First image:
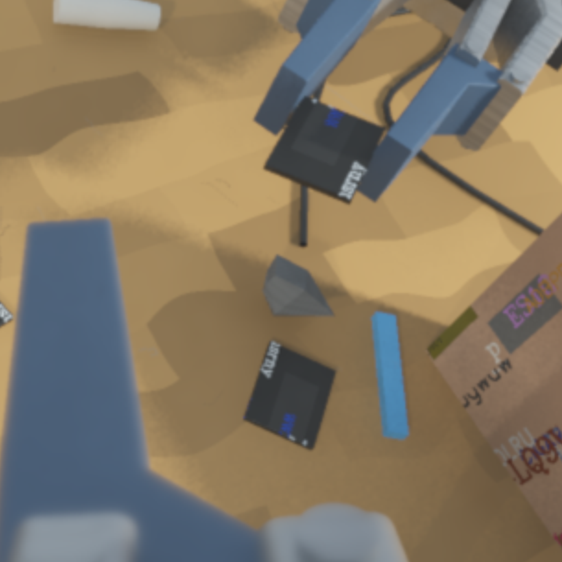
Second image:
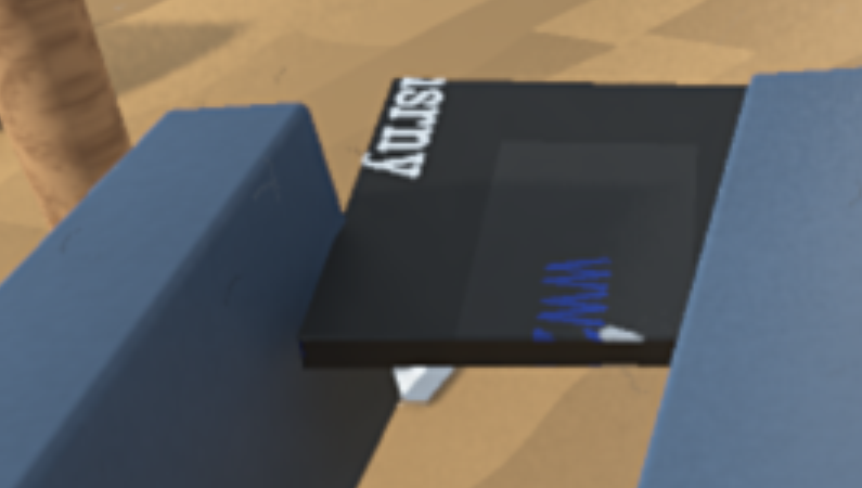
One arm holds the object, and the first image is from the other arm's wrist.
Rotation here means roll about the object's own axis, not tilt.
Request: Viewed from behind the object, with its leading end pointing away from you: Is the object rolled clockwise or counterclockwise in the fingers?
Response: Clockwise
